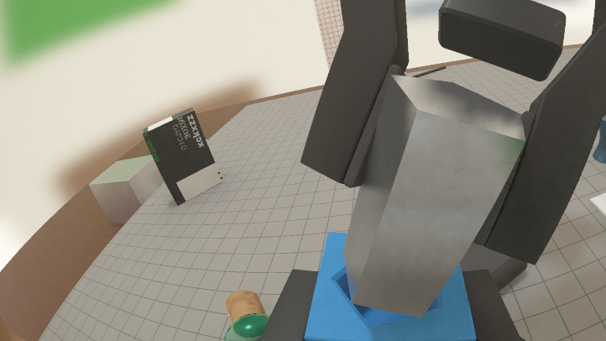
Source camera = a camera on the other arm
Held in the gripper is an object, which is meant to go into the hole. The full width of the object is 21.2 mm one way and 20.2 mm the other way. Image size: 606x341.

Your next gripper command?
Swing the object's back end 15 degrees to the left, pivoting on its tip. Turn it 23 degrees anticlockwise, as seen from its back end. Shift the object 5.7 mm further from the camera. Then guide it straight in.
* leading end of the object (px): (391, 274)
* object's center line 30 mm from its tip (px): (444, 148)
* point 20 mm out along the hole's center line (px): (390, 220)
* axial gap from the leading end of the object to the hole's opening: 9.9 mm
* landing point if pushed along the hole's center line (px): (391, 300)
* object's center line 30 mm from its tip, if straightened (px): (391, 143)
